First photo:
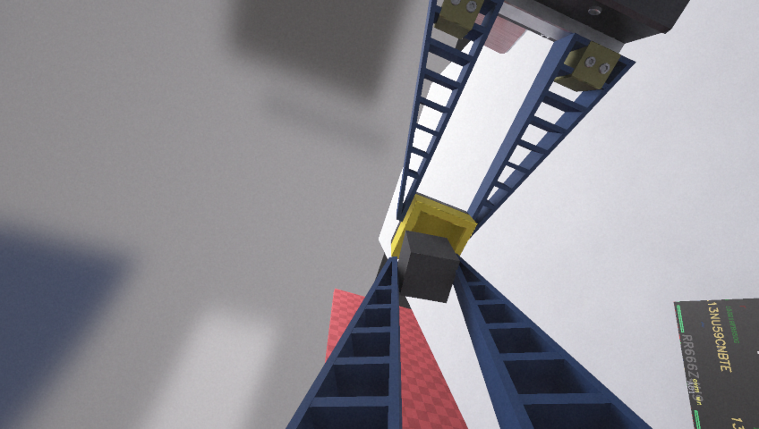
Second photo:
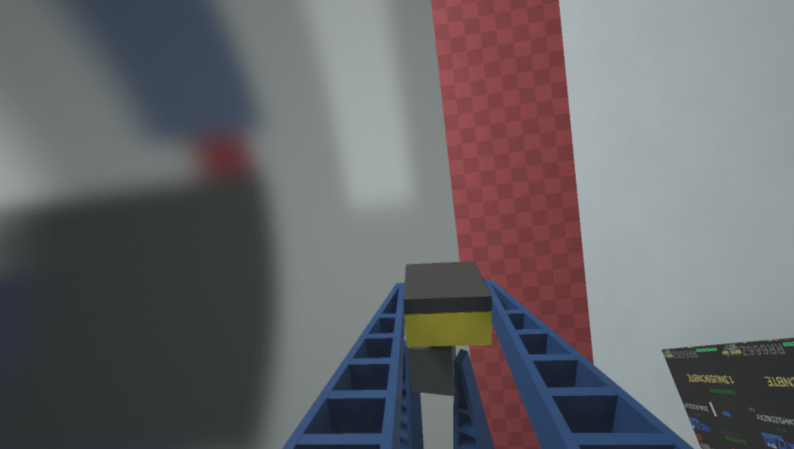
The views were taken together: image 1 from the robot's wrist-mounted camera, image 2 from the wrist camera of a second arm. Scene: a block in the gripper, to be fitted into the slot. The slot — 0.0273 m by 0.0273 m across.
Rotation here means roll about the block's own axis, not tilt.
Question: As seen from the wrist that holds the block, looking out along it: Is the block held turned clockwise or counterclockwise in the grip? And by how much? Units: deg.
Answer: clockwise, 16°
